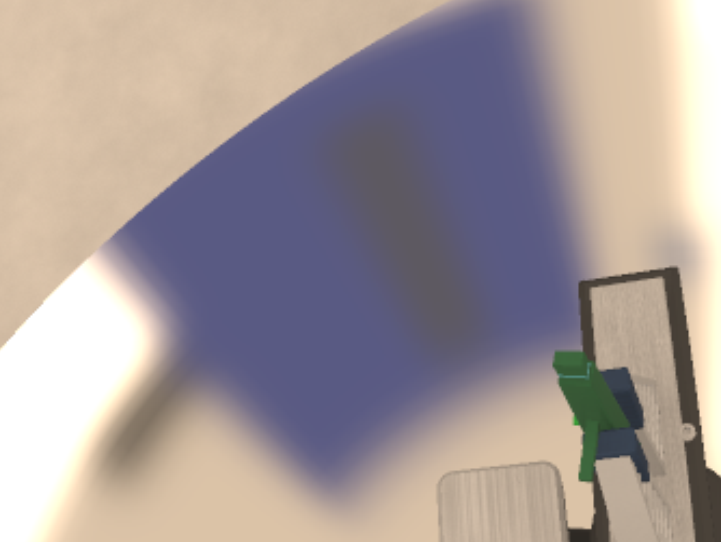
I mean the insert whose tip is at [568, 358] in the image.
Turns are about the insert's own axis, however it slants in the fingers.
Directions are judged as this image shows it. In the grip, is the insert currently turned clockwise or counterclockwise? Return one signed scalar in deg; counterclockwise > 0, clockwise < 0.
-12
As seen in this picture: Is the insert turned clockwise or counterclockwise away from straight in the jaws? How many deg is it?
12 degrees clockwise
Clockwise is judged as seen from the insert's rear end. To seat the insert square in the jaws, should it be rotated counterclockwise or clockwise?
clockwise
